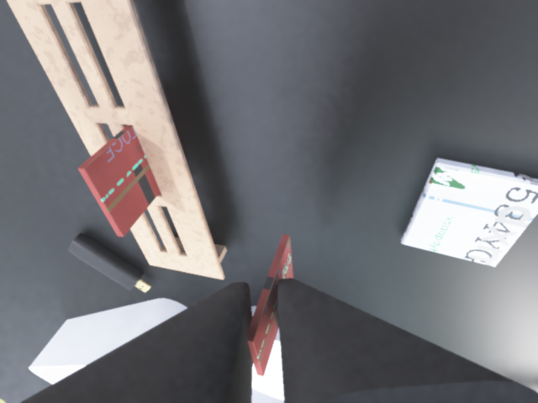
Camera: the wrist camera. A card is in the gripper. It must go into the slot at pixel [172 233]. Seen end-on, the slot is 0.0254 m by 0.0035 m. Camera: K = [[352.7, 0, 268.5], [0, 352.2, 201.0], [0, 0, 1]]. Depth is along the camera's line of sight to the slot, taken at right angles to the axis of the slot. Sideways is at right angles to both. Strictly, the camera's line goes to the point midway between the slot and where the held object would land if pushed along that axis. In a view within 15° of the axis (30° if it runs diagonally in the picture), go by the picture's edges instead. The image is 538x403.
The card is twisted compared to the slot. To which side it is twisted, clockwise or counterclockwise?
Clockwise

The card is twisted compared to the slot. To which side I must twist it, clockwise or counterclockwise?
Counterclockwise

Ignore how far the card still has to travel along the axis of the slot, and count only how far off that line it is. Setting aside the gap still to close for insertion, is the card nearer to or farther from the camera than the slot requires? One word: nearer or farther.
nearer

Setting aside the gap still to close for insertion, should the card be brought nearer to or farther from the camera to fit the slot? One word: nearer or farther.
farther

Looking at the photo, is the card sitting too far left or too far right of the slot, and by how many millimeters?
Too far right, 37.9 mm

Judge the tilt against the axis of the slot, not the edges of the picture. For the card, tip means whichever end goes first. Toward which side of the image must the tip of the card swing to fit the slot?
Right

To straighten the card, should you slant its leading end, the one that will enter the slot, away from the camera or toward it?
away
